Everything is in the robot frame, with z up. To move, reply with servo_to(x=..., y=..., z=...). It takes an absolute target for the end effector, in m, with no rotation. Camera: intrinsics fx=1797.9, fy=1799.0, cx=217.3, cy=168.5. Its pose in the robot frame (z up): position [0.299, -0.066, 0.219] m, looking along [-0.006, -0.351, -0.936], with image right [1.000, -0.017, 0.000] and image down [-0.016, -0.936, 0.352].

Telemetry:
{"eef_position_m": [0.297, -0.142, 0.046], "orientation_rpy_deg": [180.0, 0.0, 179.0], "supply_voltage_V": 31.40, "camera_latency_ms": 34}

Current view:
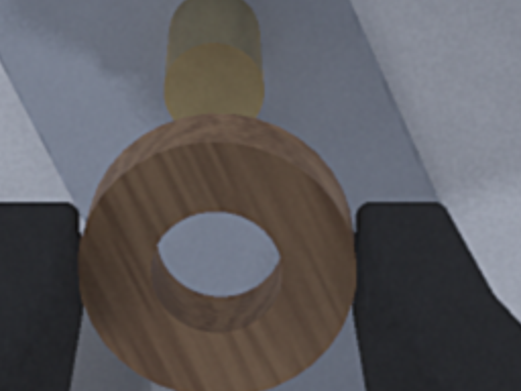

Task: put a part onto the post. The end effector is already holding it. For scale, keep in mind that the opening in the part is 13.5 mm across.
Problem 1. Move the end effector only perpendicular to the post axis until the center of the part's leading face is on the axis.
servo_to(x=0.296, y=-0.139, z=0.046)

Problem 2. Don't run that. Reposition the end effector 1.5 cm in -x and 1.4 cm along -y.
servo_to(x=0.282, y=-0.156, z=0.046)
